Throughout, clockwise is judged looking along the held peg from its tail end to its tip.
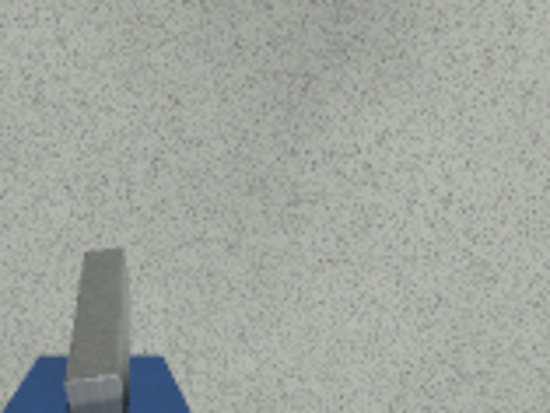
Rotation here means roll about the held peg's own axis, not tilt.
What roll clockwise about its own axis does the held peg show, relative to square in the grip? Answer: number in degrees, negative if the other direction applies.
-7.9
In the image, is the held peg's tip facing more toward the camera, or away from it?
away
